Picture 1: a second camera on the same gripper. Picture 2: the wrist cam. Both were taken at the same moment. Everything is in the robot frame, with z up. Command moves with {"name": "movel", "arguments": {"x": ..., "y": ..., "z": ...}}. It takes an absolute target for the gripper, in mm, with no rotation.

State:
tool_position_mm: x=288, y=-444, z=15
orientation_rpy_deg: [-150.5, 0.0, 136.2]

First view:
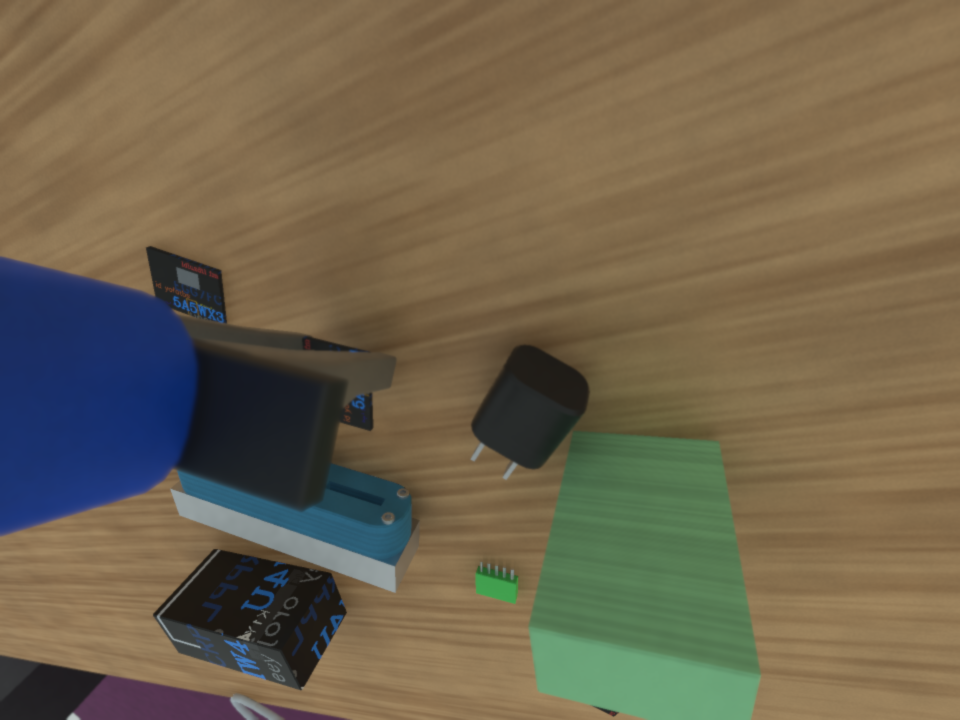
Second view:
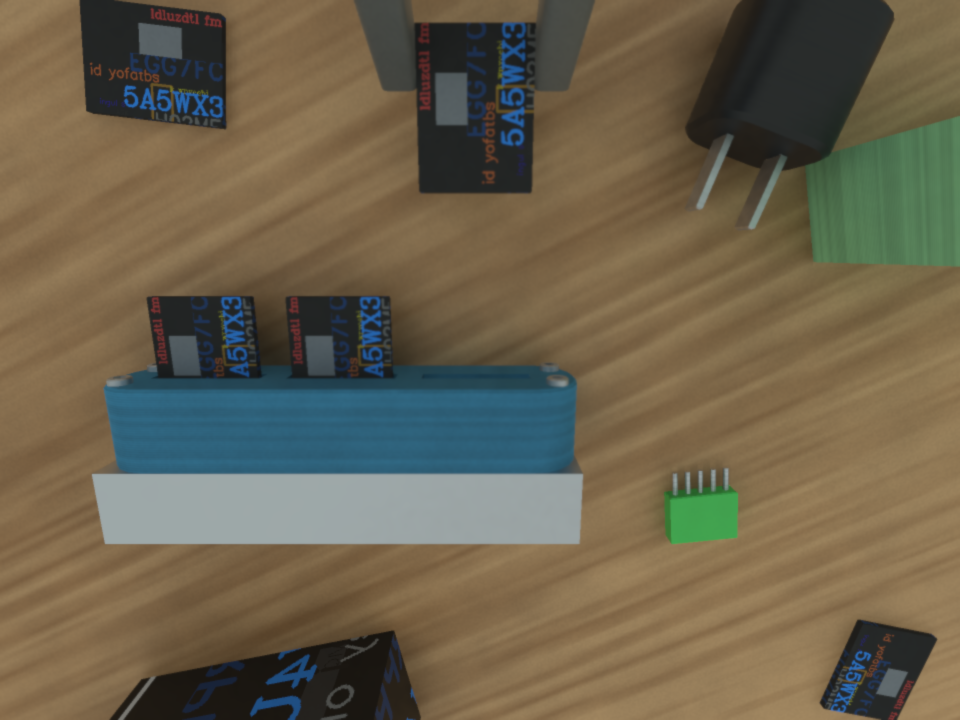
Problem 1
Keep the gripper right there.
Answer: {"name": "movel", "arguments": {"x": 288, "y": -444, "z": 15}}
